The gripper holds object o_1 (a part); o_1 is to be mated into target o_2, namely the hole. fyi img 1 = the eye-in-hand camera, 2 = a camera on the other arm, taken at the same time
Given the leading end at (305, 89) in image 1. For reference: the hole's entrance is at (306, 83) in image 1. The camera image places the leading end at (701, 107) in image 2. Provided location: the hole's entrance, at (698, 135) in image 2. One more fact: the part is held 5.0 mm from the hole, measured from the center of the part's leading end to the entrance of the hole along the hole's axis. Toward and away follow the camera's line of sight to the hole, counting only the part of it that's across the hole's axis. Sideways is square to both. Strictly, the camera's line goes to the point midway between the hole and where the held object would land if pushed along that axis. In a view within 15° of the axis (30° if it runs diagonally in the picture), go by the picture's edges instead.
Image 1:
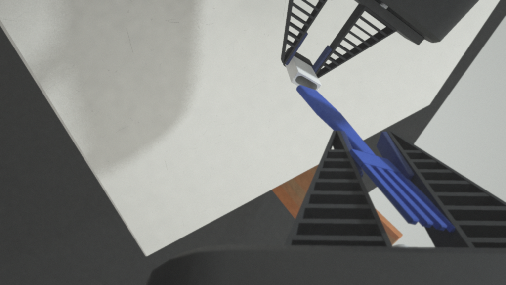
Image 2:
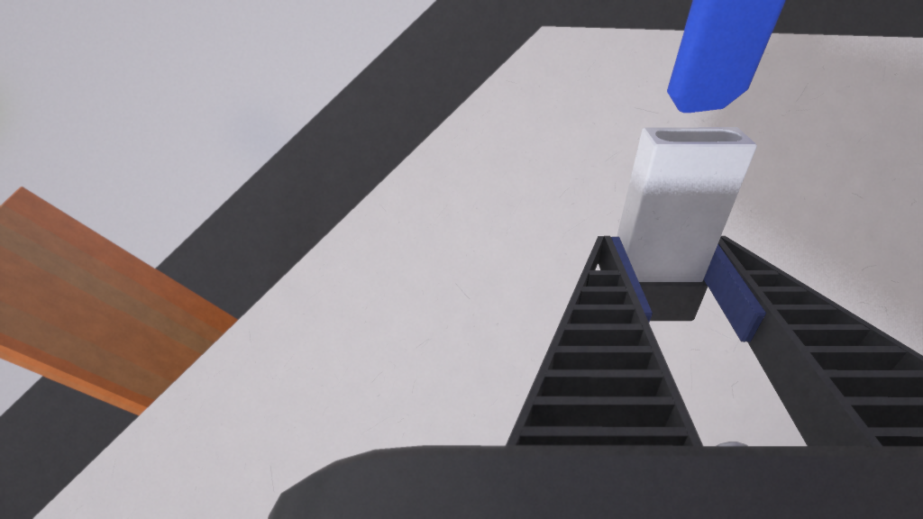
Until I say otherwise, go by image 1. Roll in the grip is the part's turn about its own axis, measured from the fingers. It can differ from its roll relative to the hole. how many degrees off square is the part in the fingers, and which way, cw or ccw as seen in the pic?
20° cw
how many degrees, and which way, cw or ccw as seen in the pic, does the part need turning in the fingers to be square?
20° ccw
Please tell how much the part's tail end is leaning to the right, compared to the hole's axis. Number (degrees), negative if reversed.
+8
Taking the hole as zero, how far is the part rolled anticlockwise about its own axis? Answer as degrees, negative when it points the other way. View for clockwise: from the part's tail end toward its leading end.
+9
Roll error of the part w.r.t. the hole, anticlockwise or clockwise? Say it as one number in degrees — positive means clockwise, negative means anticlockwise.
-9
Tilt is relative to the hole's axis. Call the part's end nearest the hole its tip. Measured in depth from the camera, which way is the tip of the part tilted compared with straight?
Away from the camera
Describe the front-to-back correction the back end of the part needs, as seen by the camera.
Leaning away from the camera
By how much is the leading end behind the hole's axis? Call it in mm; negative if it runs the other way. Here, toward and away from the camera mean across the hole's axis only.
+1.3
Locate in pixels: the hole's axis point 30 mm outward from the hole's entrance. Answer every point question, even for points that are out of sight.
(315, 103)
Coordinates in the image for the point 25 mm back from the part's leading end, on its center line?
(317, 102)
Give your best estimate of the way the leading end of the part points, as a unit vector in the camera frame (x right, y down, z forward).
[-0.13, -0.49, 0.86]
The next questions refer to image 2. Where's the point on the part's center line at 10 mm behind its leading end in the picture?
(718, 59)
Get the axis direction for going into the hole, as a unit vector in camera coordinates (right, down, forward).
[0.01, 0.79, 0.62]
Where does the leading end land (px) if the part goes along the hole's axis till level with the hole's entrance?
(694, 130)
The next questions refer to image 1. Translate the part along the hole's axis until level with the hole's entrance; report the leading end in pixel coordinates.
(304, 86)
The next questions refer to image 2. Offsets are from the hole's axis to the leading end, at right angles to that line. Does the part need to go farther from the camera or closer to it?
Closer to the camera, by 2.2 mm.
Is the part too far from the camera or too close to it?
Too far from the camera, by 2.2 mm.
